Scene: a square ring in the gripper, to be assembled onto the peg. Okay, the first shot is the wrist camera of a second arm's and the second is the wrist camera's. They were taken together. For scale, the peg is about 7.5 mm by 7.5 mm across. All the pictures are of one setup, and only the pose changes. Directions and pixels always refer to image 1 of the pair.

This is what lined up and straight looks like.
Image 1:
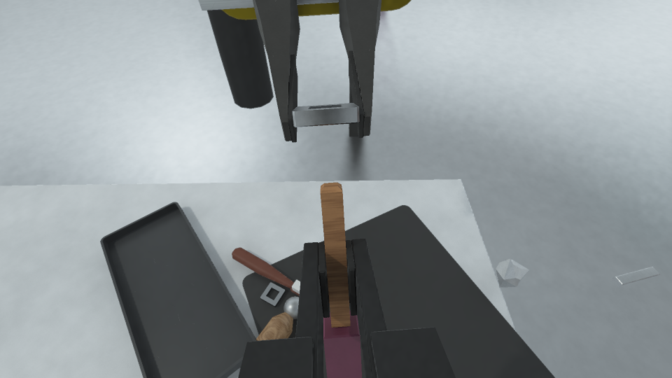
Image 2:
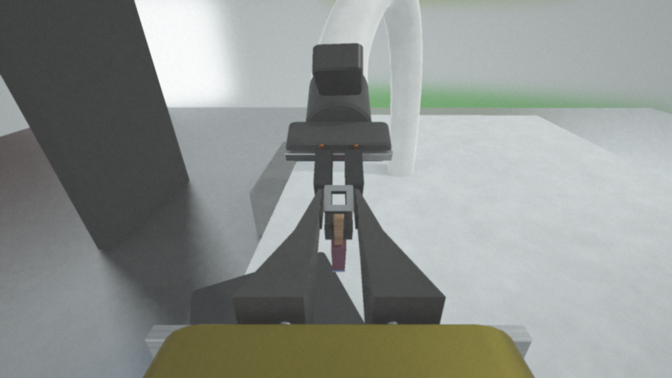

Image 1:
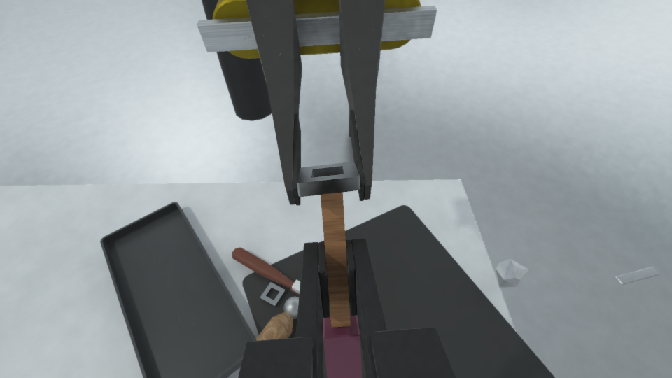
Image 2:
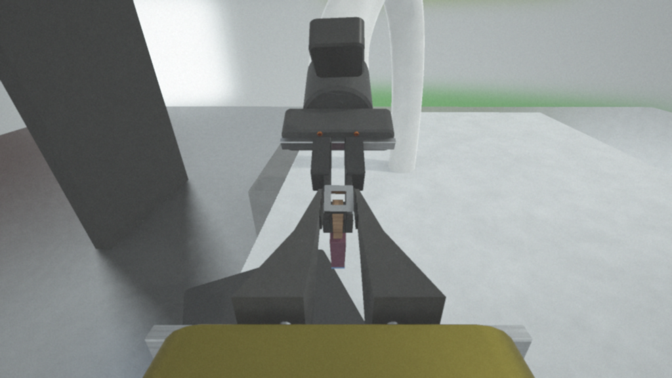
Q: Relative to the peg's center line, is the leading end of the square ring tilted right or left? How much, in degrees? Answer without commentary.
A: 3° right
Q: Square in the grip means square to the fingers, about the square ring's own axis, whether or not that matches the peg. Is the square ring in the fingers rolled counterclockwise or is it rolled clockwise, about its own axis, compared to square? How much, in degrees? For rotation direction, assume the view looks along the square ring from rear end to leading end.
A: 0°
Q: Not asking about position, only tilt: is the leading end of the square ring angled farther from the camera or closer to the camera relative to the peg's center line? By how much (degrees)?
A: 1° closer
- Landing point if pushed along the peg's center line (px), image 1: (329, 186)

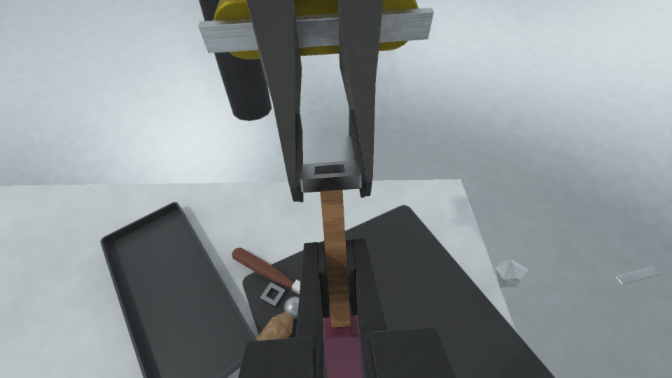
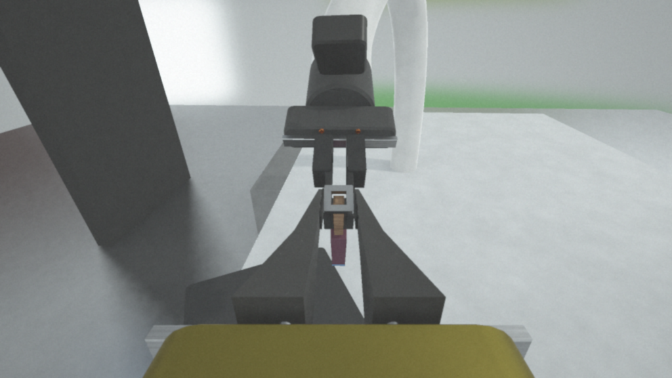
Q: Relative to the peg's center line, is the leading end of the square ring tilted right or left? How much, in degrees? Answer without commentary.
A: 0°
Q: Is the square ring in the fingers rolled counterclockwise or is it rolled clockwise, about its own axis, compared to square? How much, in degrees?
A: 0°
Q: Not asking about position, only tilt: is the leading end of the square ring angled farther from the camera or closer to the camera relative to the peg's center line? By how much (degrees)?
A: 0°
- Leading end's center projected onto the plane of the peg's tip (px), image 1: (330, 183)

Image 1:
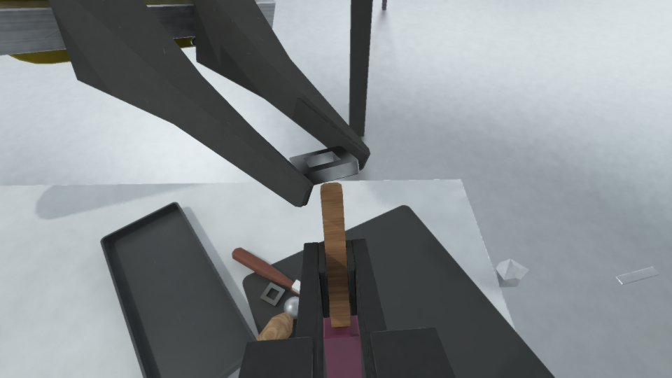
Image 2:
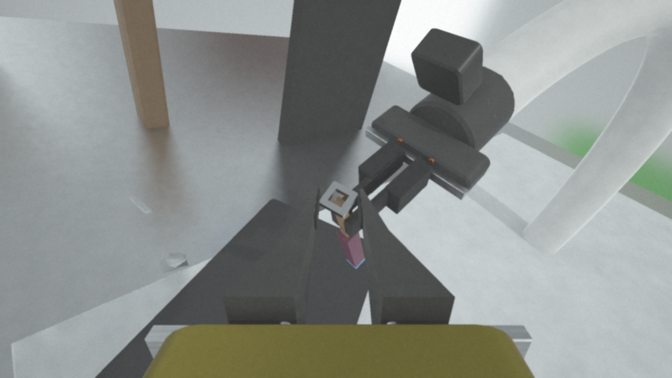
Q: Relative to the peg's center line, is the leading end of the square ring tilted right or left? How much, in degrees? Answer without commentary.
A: 6° right
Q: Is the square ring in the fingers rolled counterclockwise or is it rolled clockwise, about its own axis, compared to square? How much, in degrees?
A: 32° clockwise
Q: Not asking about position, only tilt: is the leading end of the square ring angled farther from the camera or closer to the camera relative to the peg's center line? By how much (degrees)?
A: 6° farther
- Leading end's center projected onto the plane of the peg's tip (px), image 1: (324, 184)

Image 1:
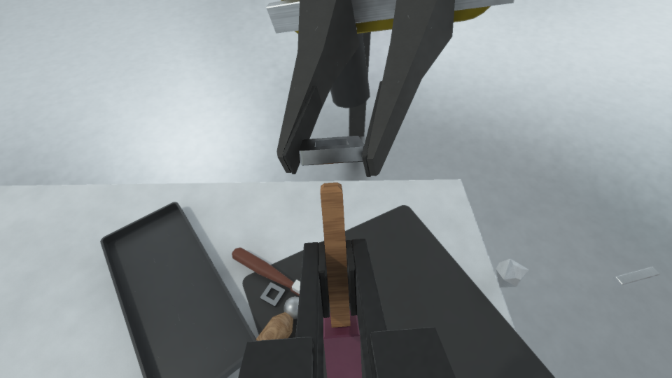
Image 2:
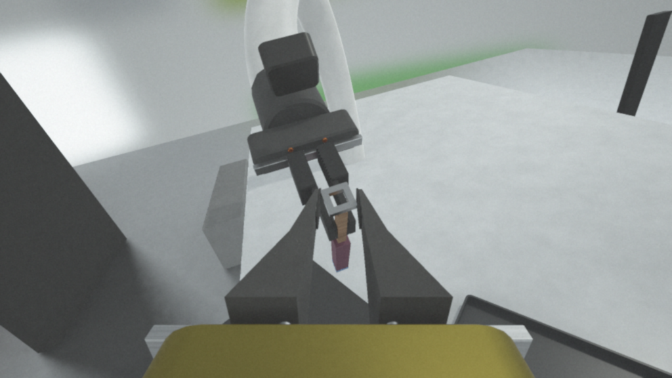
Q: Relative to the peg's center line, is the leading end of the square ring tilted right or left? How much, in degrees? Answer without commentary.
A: 0°
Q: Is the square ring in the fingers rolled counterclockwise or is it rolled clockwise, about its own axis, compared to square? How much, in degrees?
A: 21° counterclockwise
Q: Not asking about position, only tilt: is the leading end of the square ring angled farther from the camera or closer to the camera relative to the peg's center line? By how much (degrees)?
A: 0°
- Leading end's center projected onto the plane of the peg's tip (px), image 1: (334, 186)
